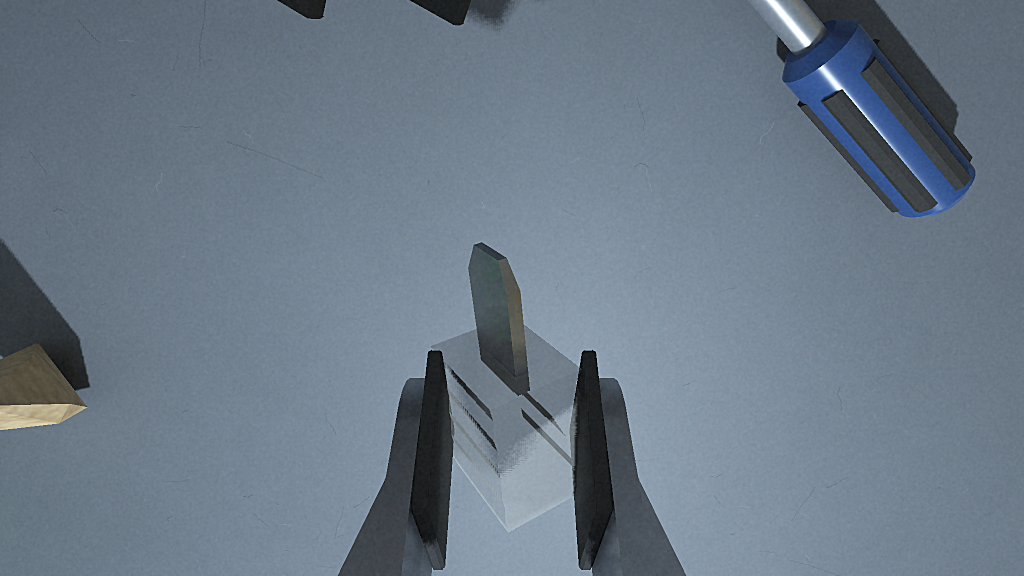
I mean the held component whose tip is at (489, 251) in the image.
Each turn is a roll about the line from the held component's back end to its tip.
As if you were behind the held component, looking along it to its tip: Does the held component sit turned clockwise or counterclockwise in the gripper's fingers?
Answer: Clockwise
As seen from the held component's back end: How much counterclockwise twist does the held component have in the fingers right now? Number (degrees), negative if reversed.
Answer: -31
